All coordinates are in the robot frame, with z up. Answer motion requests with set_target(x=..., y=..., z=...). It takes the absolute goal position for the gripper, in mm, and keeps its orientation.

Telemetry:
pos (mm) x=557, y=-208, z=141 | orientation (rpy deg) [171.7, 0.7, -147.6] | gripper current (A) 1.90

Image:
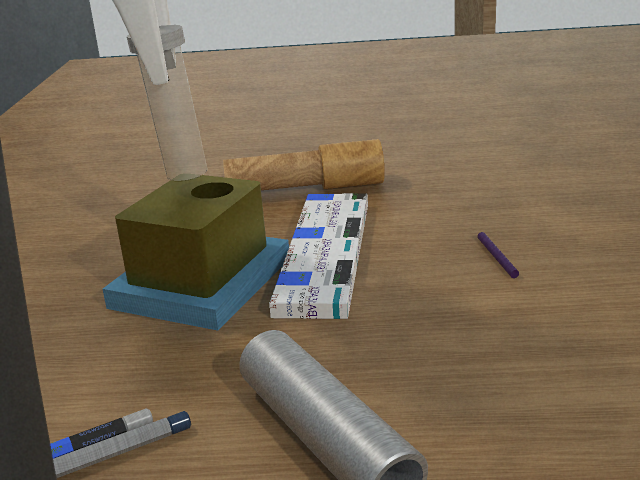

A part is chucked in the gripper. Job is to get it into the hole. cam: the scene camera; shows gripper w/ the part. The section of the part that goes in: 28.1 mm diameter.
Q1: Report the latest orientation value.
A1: [171.7, 0.7, -147.6]
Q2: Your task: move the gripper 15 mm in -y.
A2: set_target(x=557, y=-223, z=141)
